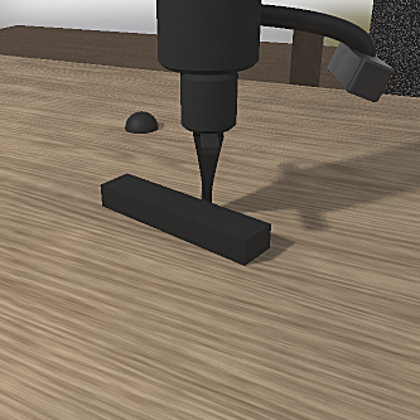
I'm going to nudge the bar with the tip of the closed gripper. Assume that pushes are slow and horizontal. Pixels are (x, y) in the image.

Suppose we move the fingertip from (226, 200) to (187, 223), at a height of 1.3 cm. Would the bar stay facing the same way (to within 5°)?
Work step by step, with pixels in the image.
In the image, it goes mostly left.
The center of mass is at (179, 214).
The push's line passes below the center of mass.
Pushing left, below the center of mass, turns it clockwise.
Answer: No
